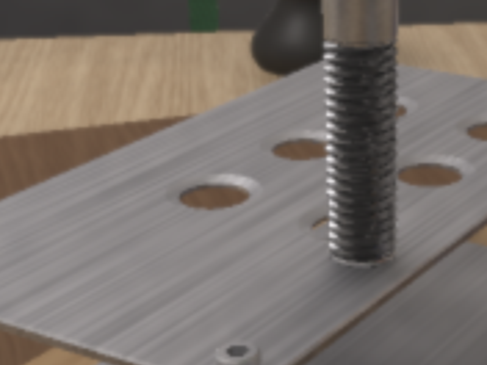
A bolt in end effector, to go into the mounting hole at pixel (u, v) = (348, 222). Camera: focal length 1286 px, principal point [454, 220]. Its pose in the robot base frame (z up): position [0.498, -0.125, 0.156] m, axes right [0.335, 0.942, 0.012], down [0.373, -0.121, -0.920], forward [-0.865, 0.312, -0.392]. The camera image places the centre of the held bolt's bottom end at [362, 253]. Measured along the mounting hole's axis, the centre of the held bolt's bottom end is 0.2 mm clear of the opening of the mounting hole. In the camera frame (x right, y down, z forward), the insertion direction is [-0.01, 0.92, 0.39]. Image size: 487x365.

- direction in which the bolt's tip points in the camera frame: [-0.02, 0.92, 0.39]
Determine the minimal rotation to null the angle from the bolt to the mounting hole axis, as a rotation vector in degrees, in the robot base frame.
[1, 0, 0]
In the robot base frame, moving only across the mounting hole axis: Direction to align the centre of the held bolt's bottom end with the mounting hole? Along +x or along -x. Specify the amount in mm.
-x, 12.0 mm
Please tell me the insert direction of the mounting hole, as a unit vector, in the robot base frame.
[0.00, 0.00, -1.00]
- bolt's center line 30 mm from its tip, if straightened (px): [358, 45]
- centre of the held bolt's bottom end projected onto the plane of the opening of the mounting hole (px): [362, 255]
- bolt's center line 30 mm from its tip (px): [360, 45]
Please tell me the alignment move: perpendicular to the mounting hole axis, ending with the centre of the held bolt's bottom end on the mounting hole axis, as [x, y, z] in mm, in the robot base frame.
[-12.0, 1.3, 0.0]
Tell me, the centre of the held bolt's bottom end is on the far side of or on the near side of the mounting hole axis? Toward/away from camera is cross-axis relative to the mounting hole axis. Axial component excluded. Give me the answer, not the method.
near side
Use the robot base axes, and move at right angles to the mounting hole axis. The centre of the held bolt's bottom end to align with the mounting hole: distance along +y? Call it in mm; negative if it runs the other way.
1.3
